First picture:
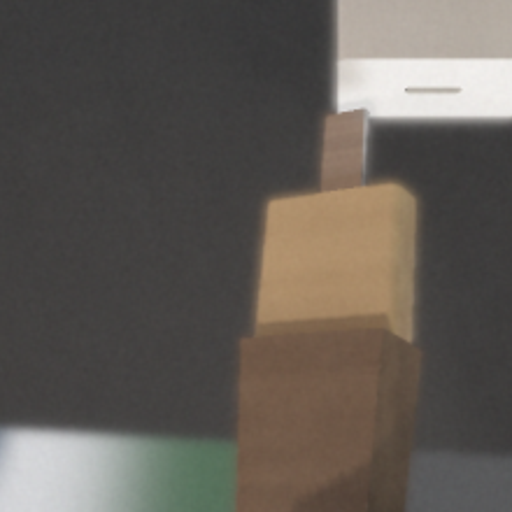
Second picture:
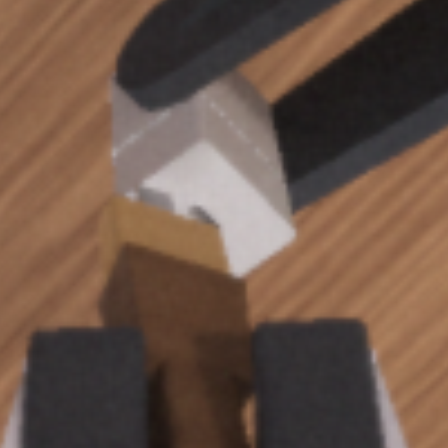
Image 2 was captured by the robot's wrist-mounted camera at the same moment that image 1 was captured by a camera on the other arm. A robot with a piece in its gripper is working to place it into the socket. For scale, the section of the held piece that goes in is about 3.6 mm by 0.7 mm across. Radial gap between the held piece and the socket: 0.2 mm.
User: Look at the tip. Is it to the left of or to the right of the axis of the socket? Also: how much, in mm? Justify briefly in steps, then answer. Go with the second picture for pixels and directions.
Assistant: Tip at (153, 192), socket at (205, 221)
Gap along the axis ≈ 1.3 mm
Pushed straight in, it lands at (153, 184)
Its miss has a component of 48.8 px to the left
Scale that way ≈ 11.02 px/mm
Offset = 48.8 / 11.02 = 4.4 mm
Answer: 4.4 mm left

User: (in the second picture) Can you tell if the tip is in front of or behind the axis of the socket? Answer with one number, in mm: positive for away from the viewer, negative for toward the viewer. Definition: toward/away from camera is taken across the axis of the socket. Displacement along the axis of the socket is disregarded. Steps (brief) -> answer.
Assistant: The second picture: tip at (153, 192), socket at (205, 221)
The first picture: tip at (347, 113), socket at (433, 90)
Let g be the gap along the axis, d the offset away from the second picture's camera, and s the offset to the right in the second picture
s ≈ -4.4 mm
In the second picture it looks -3.0 mm out along the axis: 0.57 g + 0.82 d + 0.02 s = -3.0
In the first picture it looks 1.4 mm out along the axis: 0.93 g + 0.24 d - 0.29 s = 1.4
Solving: g = 1.3 mm, d = -4.4 mm
Answer: -4.4

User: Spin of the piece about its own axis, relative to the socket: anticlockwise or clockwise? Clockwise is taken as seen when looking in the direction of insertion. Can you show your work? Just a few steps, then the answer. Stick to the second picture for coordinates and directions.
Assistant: Across its tip, its midline runs from (135, 186) to (172, 198)
Matched to the socket, that would run from (141, 179) to (166, 205)
So it's rolled about 28° anticlockwise
Answer: anticlockwise

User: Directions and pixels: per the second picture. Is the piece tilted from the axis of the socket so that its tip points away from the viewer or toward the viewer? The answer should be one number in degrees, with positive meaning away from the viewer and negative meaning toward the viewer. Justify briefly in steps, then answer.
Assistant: If it were straight, the piece would be seen about 34° from end-on
It's seen about 28° from end-on
Its tail end leans 34 - 28 = 6° toward the viewer, so its tip points away from the viewer
Answer: +6

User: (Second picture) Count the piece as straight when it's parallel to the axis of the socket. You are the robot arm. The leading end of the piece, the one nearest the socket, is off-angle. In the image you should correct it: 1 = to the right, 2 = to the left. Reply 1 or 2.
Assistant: 1

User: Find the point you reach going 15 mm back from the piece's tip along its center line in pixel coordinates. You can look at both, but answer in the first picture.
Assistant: (333, 314)

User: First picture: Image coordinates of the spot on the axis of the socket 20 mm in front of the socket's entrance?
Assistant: (442, 373)

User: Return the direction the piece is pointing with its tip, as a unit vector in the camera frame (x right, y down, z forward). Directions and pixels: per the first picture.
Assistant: [0.06, -0.91, 0.42]

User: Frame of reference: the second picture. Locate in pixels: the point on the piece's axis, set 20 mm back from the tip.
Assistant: (174, 311)

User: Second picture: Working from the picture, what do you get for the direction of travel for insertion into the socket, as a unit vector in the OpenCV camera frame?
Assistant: [-0.06, -0.39, 0.92]

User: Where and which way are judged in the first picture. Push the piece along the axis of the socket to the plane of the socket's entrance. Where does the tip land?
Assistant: (347, 96)
